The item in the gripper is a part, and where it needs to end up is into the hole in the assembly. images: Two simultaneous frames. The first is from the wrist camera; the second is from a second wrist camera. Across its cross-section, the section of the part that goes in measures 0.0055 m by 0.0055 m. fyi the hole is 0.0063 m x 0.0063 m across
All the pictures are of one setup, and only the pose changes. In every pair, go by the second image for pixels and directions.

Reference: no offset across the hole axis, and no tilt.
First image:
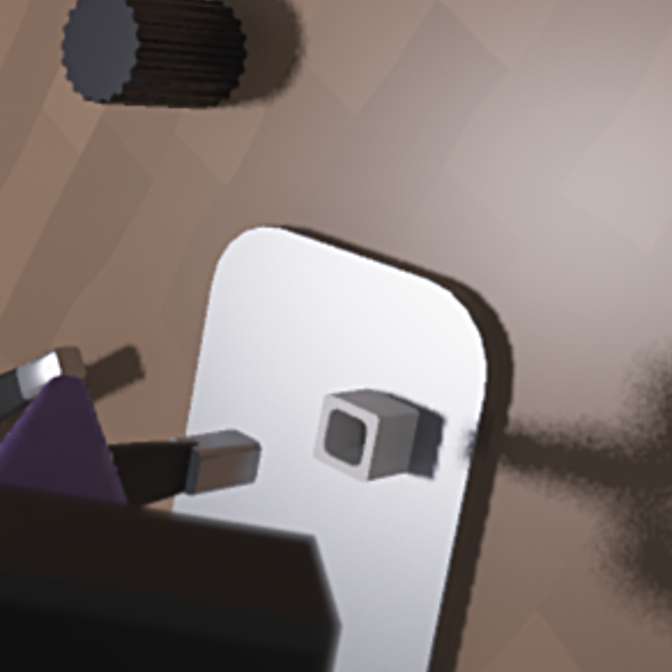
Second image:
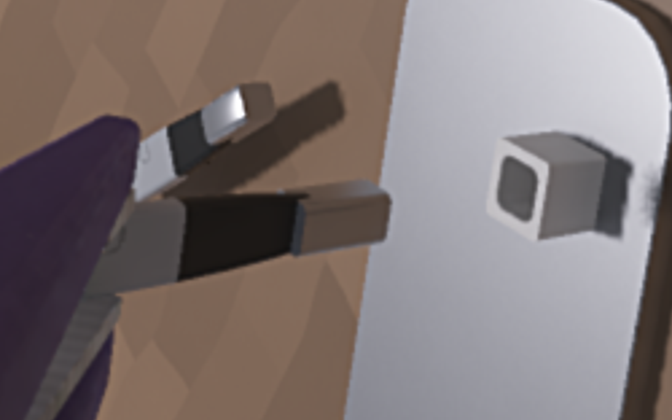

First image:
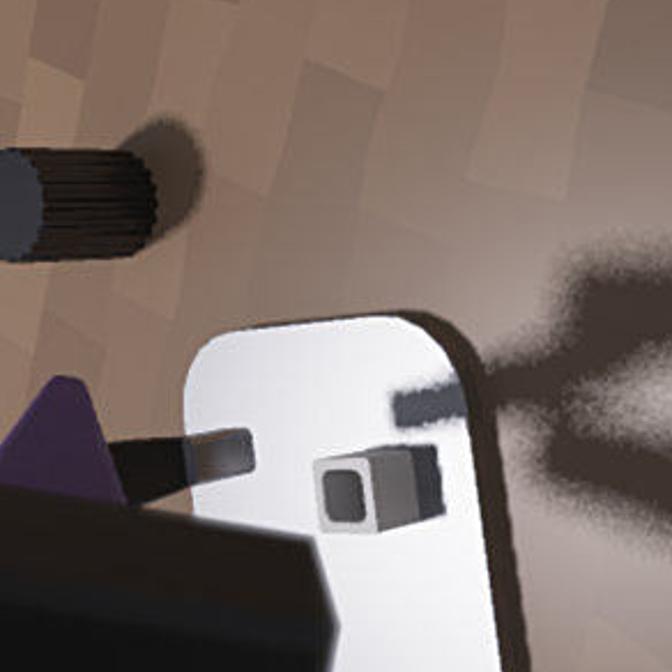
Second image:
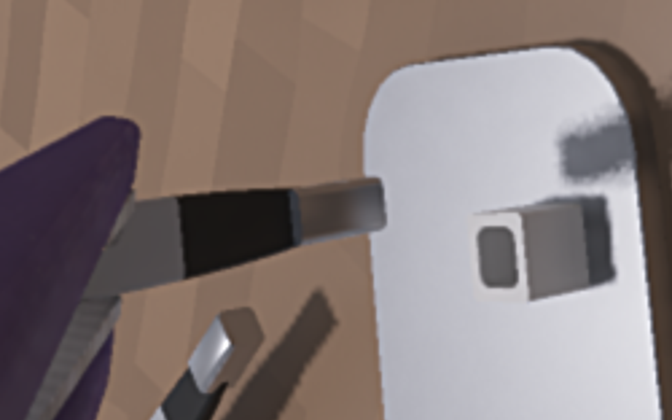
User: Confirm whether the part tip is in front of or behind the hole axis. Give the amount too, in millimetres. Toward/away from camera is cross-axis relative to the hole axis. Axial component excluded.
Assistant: behind, 5.2 mm

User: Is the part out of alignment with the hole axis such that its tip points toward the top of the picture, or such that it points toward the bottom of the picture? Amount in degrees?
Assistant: up, 1°

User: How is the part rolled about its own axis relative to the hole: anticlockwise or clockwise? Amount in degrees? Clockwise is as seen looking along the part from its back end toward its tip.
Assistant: anticlockwise, 1°

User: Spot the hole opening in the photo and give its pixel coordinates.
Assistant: (496, 257)

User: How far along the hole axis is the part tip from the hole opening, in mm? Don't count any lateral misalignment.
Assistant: 11.4 mm

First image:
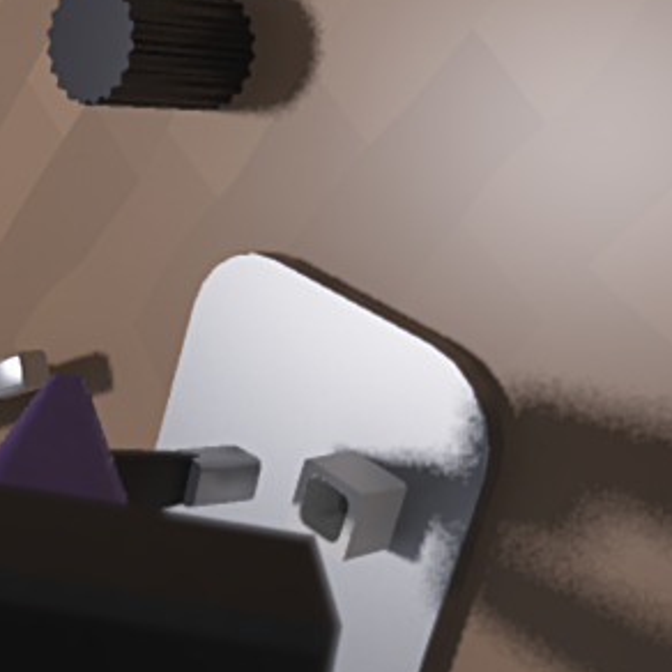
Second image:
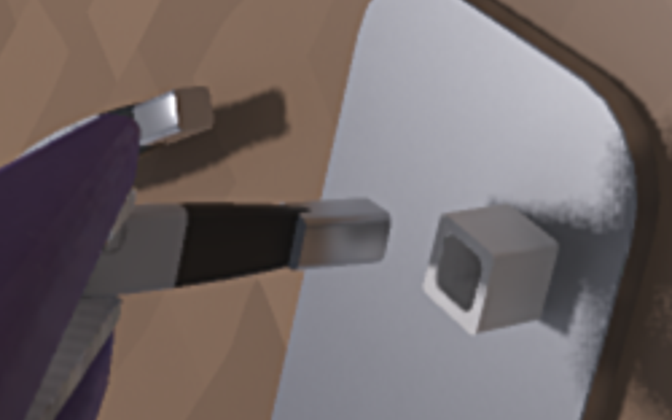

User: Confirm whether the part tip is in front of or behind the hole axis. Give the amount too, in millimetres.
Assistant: behind, 8.2 mm

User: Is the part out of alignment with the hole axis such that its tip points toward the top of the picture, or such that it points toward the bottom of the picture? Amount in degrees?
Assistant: down, 4°

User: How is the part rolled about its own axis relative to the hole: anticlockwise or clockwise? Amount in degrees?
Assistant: anticlockwise, 7°

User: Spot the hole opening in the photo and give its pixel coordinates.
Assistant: (457, 273)

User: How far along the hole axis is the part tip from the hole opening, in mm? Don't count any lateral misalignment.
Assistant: 3.6 mm

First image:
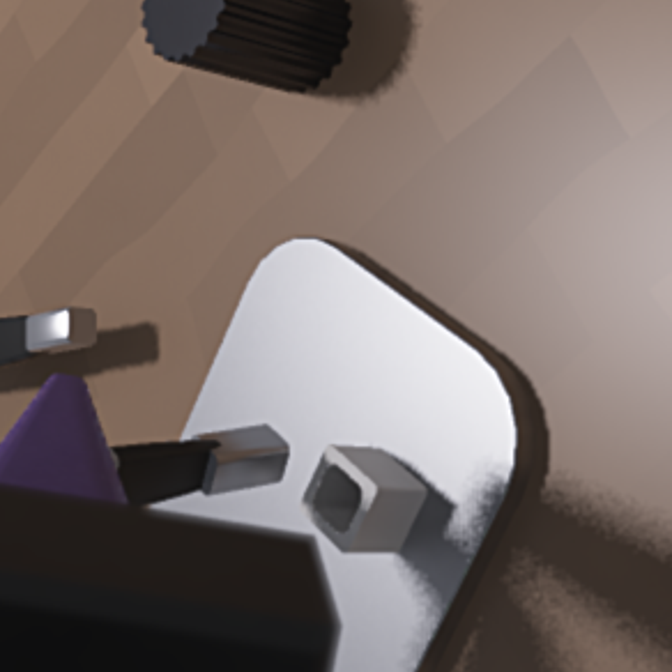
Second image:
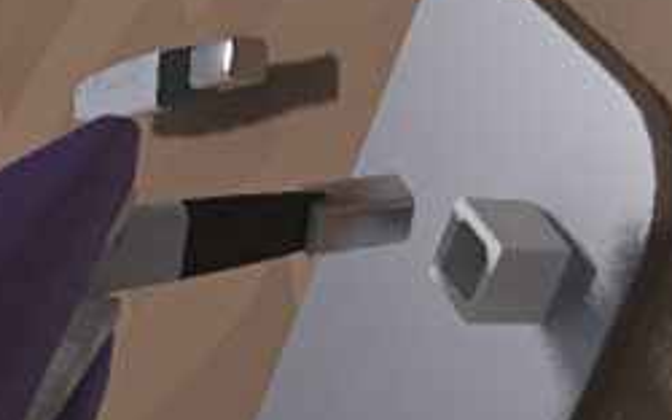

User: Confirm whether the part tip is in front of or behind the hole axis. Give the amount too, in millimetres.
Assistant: behind, 7.3 mm

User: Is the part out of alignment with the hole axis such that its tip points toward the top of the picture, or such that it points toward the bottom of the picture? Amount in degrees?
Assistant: up, 10°

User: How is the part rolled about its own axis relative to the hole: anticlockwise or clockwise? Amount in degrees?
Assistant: 0°

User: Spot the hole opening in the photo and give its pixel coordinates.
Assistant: (464, 259)

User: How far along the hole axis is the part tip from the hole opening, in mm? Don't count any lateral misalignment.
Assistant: 3.0 mm
